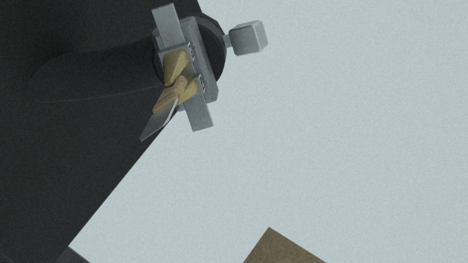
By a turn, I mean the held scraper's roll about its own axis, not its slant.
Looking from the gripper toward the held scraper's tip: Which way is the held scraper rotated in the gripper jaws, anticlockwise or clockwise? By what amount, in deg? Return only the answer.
clockwise, 19 deg

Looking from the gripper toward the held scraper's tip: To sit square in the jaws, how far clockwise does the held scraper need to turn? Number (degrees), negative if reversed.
-19
